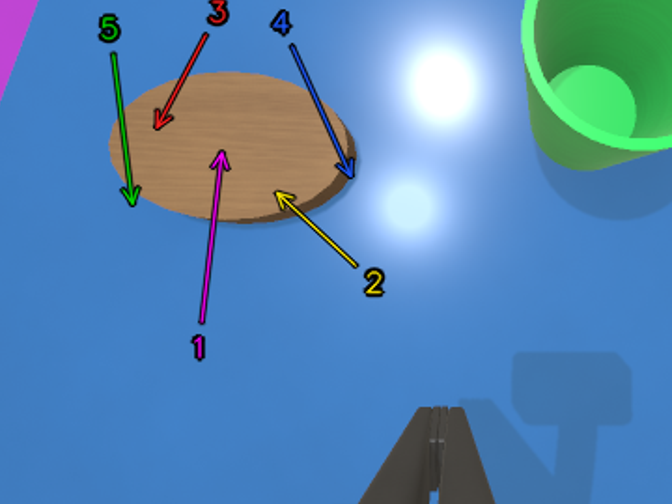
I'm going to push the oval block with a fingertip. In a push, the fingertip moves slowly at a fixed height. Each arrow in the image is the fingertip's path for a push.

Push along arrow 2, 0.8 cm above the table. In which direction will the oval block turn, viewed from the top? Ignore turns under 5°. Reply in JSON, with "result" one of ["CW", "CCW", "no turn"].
{"result": "no turn"}
